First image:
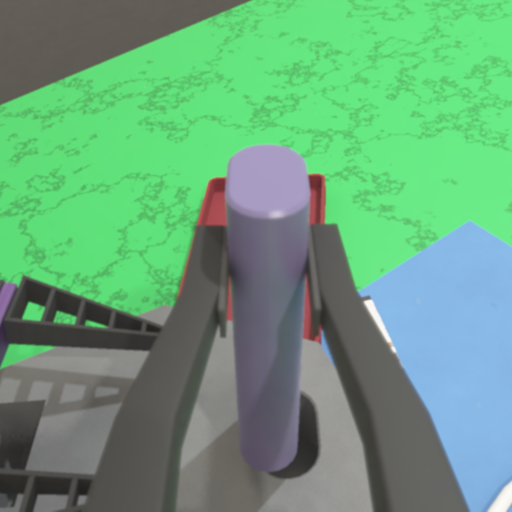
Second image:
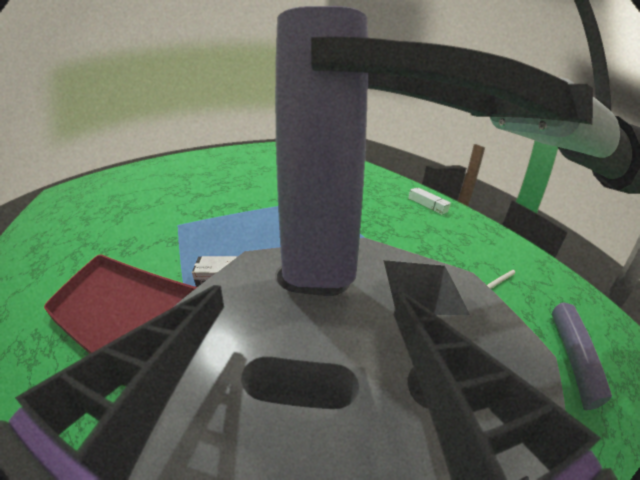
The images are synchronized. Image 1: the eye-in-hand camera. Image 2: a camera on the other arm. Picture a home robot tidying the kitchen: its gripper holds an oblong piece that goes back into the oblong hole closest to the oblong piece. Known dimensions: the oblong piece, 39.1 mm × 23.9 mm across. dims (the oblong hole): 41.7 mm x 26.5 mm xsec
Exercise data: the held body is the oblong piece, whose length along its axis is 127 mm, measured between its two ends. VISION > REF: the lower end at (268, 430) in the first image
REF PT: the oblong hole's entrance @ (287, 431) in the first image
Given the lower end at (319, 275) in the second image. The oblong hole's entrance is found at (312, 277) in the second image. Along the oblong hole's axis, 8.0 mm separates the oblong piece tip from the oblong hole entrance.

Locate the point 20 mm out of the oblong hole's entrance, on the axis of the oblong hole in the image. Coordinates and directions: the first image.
(282, 406)

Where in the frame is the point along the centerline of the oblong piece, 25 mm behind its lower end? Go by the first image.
(267, 394)

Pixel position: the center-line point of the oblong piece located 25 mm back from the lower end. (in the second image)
(319, 232)

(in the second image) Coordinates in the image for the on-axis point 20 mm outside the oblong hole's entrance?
(315, 248)

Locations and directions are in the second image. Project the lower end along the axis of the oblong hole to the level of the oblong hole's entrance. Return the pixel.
(318, 286)

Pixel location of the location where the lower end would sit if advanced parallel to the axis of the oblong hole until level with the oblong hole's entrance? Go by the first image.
(270, 439)

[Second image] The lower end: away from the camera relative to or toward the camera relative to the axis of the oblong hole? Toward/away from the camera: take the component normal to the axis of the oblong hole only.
Toward

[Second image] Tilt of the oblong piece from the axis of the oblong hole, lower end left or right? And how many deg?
5 degrees right

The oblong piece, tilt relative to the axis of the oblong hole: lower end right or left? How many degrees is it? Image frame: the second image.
5 degrees right

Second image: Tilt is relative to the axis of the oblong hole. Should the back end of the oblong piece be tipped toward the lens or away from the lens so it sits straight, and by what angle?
Toward the lens, 6°

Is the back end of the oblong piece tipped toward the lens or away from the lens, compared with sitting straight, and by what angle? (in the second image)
Away from the lens, 6°

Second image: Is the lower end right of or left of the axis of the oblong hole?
Right

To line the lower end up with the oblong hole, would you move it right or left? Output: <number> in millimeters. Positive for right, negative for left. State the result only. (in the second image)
-4

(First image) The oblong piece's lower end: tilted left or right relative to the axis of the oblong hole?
Left
